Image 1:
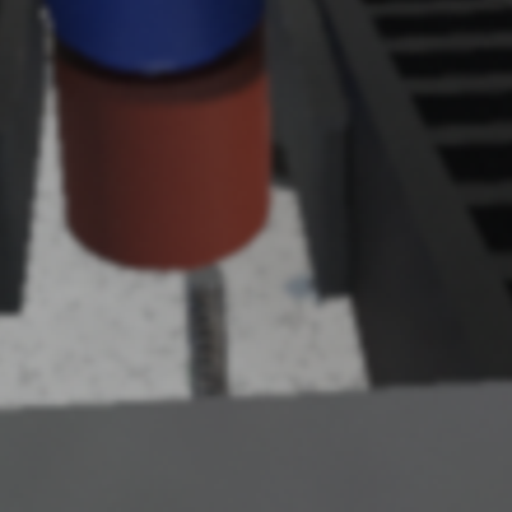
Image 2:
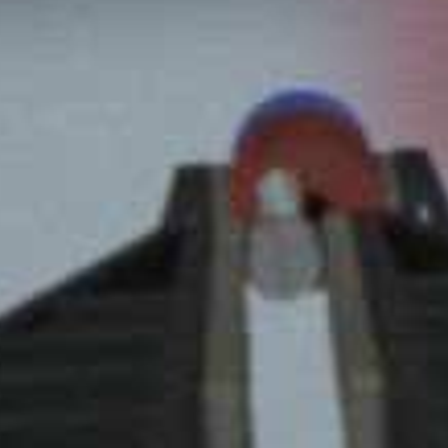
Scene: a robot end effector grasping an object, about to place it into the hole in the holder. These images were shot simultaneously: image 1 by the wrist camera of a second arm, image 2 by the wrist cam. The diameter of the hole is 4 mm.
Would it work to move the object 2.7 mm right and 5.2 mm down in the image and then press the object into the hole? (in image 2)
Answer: Yes. It's already straight, so go ahead.
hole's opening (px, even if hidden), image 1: [167, 211]
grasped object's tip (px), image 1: [204, 273]
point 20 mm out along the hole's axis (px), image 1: [180, 438]
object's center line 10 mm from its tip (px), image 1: [209, 381]
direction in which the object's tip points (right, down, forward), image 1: [-0.05, -0.88, -0.47]
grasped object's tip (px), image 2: [279, 186]
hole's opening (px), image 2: [308, 217]
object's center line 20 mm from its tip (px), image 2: [284, 256]
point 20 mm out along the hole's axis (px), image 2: [317, 286]
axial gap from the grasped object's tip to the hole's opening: 9.6 mm
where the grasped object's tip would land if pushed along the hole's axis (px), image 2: [277, 158]
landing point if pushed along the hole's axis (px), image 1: [198, 162]
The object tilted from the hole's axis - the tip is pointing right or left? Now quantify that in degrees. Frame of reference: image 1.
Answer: 0°
